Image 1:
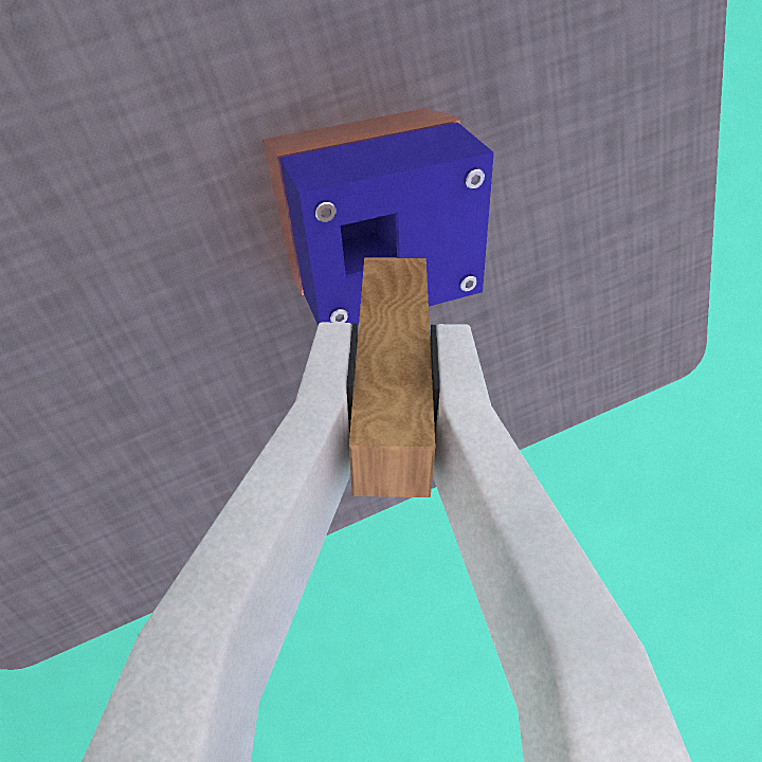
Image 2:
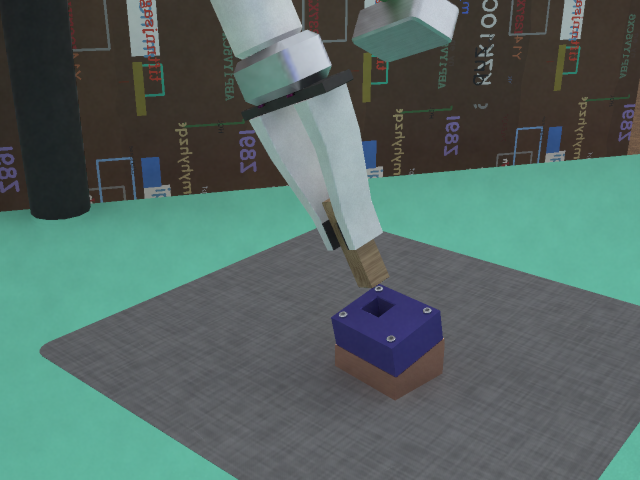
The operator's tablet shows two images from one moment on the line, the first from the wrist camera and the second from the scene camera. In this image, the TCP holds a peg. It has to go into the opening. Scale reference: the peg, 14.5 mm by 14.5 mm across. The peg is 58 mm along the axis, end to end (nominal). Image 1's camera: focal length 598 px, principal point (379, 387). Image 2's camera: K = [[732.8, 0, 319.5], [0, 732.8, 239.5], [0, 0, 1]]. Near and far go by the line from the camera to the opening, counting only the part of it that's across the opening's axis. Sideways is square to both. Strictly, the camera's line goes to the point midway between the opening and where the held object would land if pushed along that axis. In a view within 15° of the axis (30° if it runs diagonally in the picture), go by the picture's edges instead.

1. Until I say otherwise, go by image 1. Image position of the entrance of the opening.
(370, 246)
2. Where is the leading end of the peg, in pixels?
(394, 282)
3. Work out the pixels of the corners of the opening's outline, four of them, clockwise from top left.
(340, 226), (396, 214), (397, 263), (346, 276)
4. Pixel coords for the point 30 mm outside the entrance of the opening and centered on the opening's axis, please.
(412, 309)
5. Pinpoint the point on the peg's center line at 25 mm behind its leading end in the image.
(393, 350)
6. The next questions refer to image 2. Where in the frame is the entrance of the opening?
(377, 306)
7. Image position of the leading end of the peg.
(374, 282)
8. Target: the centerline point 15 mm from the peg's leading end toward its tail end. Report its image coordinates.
(364, 260)
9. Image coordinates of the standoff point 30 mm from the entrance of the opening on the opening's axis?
(371, 266)
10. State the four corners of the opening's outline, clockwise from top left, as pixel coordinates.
(361, 308), (377, 296), (394, 304), (378, 316)
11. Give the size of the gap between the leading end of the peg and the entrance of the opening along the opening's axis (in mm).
18.2
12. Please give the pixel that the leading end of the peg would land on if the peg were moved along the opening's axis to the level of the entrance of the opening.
(377, 306)
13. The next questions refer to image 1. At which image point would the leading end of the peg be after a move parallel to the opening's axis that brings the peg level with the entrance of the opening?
(370, 245)
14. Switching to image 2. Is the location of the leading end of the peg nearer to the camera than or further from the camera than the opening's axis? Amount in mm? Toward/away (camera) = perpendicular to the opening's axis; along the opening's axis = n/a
0.0 mm
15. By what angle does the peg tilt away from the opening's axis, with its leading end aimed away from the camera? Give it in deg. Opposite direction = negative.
-15.9
